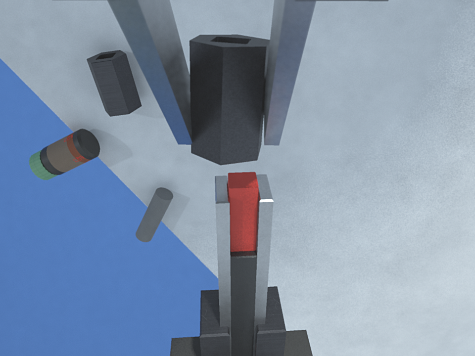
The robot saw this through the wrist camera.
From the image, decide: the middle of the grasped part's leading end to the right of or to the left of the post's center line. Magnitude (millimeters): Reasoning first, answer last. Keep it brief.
Leading end at (227, 149), post at (242, 179)
Gap along the axis ≈ 15.3 mm
Pushed straight on, it lands at (227, 180)
Its miss has a component of 14.9 px to the left
Scale that way ≈ 2.29 px/mm
Offset = 14.9 / 2.29 = 6.5 mm
Final answer: left, 6.5 mm
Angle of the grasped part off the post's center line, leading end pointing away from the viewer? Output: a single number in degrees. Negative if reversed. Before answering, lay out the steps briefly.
Leading end at (227, 149)
30 mm back along its center line: (230, 76)
If it were straight, that would be at (226, 78)
The difference has a component of 1.9 px away from the viewer
At about 0.85 px/mm, that's 1.9 / 0.85 = 2.2 mm
Its rear end leans asin(2.2 / 30) = 4° that way, so its leading end points toward the viewer
Final answer: -4
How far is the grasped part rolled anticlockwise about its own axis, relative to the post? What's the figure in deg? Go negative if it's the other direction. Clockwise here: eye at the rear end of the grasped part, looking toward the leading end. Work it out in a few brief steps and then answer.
Across its leading end, its midline runs from (195, 146) to (259, 152)
Matched to the post, that would run from (194, 148) to (259, 149)
So it's rolled about 13° clockwise
Final answer: -13
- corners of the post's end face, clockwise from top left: (227, 172), (255, 171), (258, 187), (229, 188)
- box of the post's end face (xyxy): [227, 171, 258, 188]
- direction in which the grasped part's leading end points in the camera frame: [-0.05, 0.88, 0.48]
